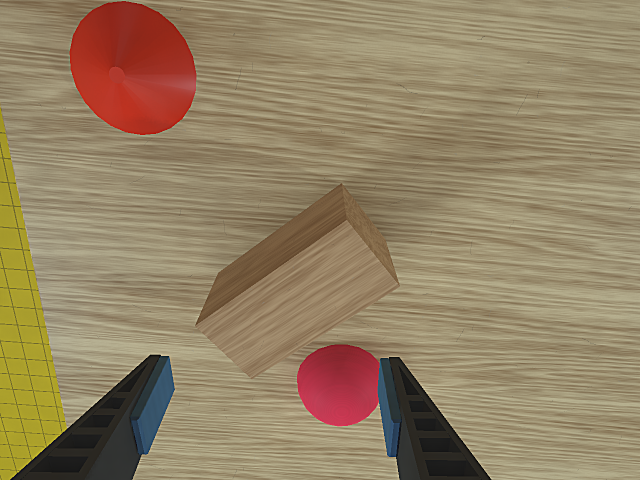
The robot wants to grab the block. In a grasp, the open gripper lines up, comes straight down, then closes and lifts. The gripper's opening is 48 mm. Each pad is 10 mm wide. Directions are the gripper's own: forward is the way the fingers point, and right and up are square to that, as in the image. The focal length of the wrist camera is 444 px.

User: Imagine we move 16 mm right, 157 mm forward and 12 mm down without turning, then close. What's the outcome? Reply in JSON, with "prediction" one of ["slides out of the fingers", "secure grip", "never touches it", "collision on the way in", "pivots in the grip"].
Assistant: {"prediction": "slides out of the fingers"}
